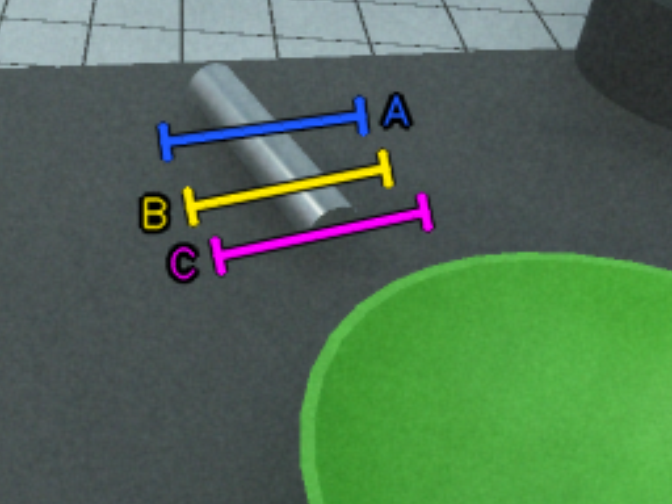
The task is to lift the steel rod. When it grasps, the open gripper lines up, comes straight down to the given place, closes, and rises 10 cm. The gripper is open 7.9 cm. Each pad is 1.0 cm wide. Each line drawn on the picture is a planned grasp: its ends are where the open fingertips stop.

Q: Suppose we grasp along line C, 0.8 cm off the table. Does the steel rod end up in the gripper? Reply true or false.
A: true
